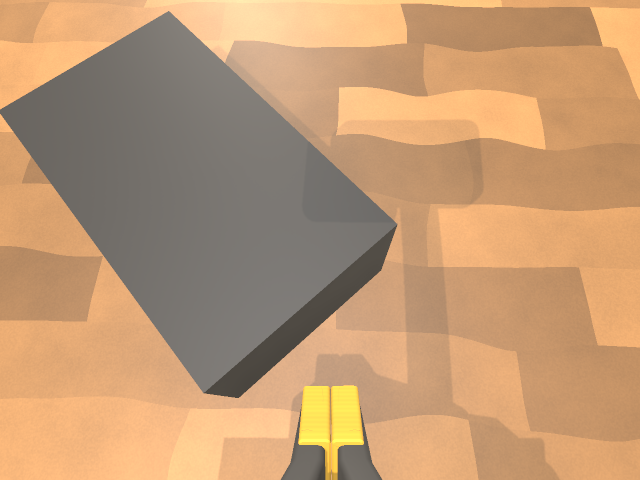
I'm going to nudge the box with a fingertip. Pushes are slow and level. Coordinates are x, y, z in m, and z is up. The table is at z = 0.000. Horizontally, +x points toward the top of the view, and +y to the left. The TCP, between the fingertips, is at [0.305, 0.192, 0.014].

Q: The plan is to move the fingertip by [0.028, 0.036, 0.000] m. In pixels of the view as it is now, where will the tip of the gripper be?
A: [231, 335]

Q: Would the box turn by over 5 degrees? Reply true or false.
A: true
